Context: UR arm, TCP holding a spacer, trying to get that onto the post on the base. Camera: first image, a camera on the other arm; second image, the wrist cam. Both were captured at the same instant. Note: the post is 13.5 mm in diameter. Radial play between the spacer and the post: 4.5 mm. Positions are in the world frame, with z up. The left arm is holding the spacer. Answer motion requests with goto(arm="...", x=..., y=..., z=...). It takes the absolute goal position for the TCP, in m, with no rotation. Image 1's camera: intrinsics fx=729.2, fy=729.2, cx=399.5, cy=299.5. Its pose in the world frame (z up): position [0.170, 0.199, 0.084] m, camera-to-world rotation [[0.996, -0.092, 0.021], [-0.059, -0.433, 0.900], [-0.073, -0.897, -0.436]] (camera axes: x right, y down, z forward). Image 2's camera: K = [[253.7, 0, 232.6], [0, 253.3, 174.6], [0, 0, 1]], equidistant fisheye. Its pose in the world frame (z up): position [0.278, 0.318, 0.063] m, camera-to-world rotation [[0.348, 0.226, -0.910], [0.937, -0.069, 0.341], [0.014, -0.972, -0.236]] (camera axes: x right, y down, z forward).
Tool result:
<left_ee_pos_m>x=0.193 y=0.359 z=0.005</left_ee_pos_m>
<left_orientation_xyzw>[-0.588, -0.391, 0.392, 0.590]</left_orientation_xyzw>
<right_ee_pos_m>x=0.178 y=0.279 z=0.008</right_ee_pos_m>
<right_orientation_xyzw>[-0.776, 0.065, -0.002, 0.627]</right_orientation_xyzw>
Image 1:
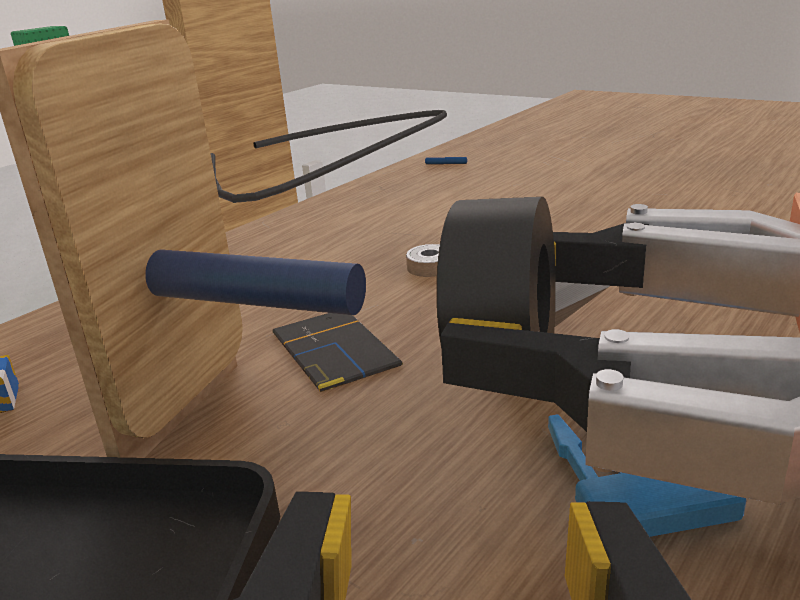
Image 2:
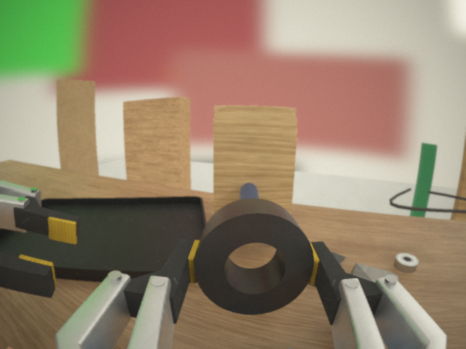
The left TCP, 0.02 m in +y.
goto(arm="left", x=0.193, y=0.379, z=0.005)
